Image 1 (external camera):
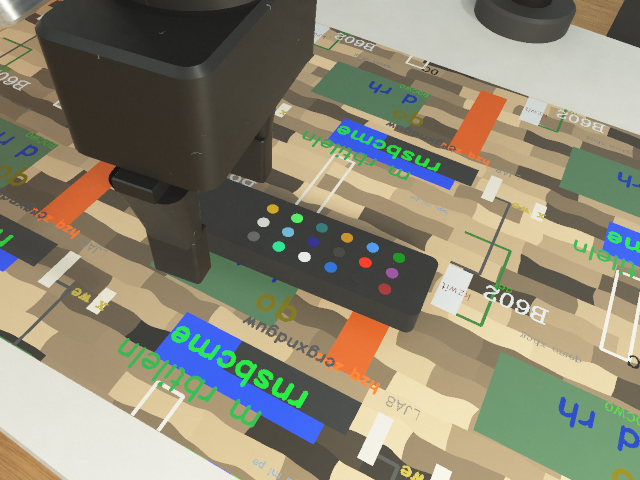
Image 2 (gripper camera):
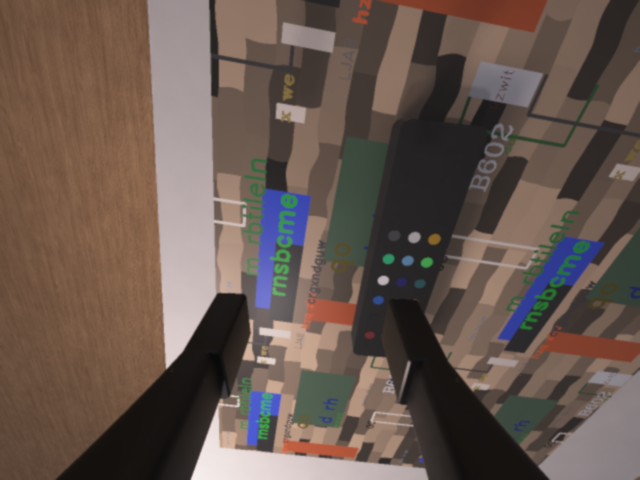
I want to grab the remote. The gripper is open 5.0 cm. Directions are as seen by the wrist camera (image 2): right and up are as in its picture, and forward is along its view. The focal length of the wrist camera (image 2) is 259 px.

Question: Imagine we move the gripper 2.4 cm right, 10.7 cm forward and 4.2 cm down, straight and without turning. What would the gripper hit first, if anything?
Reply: The remote

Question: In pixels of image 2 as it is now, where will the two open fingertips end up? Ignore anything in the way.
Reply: (317, 329) and (381, 331)
